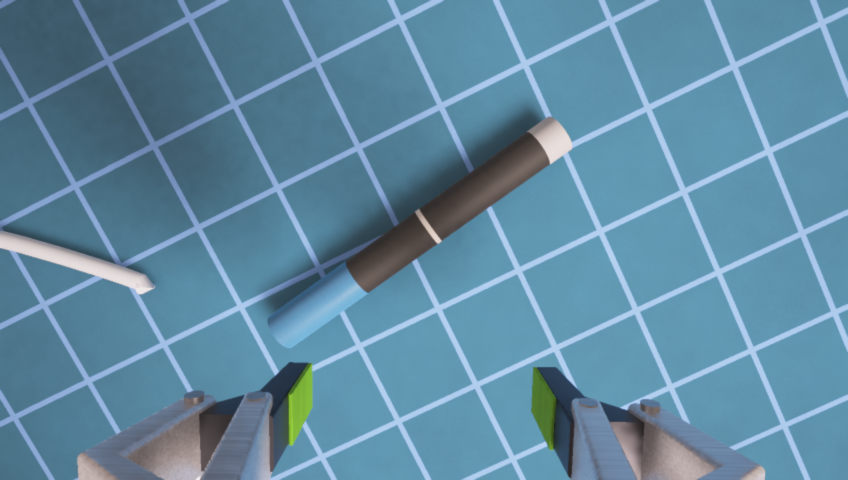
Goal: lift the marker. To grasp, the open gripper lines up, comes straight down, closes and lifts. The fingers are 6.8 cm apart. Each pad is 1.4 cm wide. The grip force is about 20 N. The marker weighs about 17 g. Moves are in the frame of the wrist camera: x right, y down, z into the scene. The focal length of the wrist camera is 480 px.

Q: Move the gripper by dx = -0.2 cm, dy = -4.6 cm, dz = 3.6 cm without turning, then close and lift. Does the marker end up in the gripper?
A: No
